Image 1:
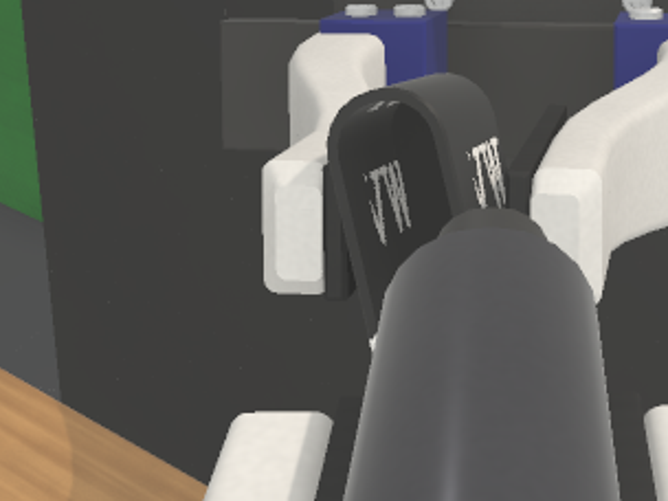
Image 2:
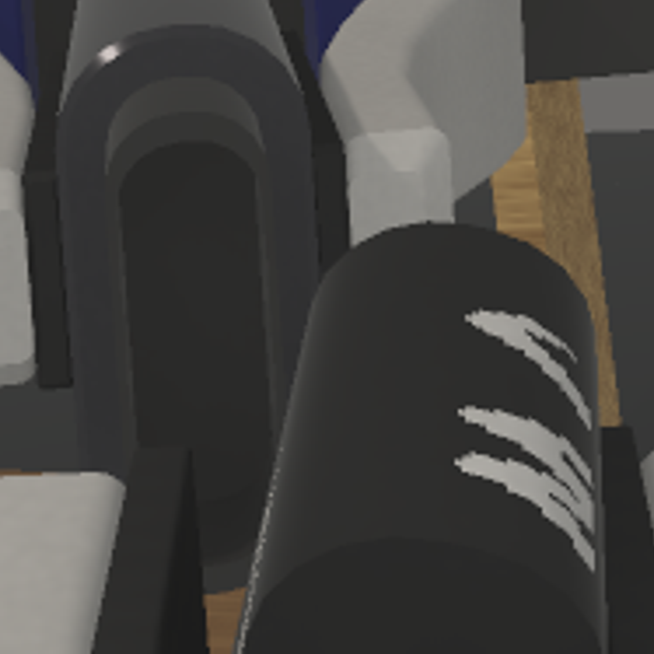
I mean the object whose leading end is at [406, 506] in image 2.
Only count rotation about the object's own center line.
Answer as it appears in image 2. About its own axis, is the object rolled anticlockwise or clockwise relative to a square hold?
Clockwise

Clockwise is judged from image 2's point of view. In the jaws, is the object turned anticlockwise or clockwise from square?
Clockwise
